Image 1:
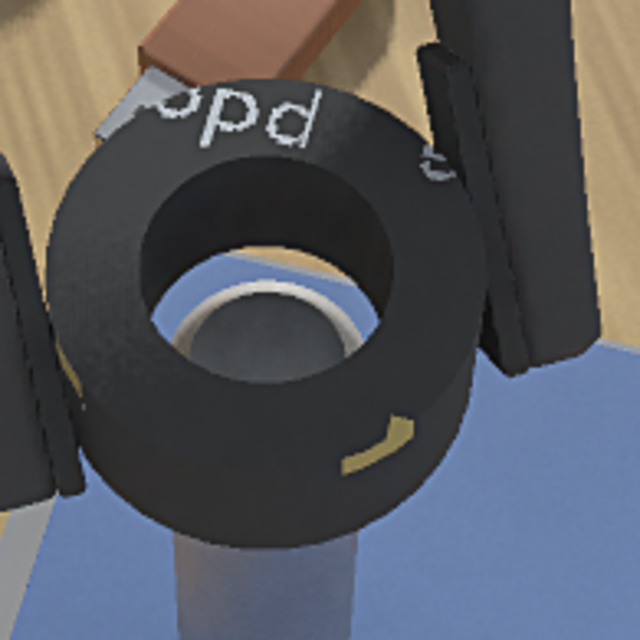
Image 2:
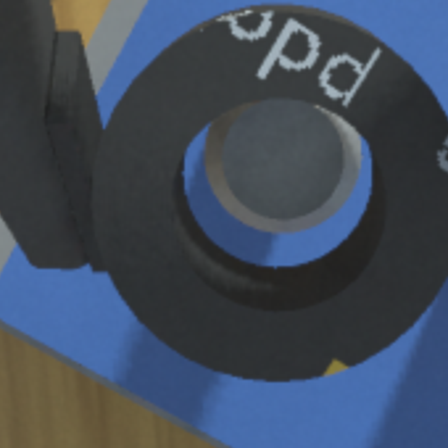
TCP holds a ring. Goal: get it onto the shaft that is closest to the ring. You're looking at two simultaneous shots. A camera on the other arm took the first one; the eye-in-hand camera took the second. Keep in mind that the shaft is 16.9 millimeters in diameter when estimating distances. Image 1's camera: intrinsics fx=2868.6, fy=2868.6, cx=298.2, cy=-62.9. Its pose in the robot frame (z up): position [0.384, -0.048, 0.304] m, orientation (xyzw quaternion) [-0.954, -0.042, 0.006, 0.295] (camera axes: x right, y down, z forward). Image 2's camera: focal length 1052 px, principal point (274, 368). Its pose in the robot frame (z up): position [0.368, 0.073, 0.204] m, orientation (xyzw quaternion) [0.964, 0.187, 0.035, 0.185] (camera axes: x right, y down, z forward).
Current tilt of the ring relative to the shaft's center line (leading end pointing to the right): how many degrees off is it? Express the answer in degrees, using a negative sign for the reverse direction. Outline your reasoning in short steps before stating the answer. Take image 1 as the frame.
Leading end at (264, 353)
10 mm back along its center line: (265, 295)
If it were straight, that would be at (265, 296)
The difference has a component of 0.4 px to the right
At about 13.02 px/mm, that's 0.4 / 13.02 = 0.0 mm
Its rear end leans asin(0.0 / 10) = 0° that way
Final answer: 0
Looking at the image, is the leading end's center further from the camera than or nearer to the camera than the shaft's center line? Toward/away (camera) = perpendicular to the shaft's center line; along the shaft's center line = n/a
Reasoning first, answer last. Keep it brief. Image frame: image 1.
Leading end at (264, 353), shaft at (267, 362)
Gap along the axis ≈ 3.7 mm
Pushed straight on, it lands at (264, 374)
Its miss has a component of 11.9 px nearer to the camera
Scale that way ≈ 11.26 px/mm
Offset = 11.9 / 11.26 = 1.1 mm
Final answer: nearer
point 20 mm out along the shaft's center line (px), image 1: (268, 245)
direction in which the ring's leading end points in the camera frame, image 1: [-0.02, 0.57, 0.82]
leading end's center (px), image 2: (277, 175)
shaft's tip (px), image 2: (283, 159)
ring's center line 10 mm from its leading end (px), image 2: (278, 197)
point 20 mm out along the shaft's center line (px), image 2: (284, 202)
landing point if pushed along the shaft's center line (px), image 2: (277, 168)
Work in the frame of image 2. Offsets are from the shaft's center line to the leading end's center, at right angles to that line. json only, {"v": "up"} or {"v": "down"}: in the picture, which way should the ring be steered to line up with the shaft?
{"v": "up"}
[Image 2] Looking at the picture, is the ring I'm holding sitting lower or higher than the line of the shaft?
lower
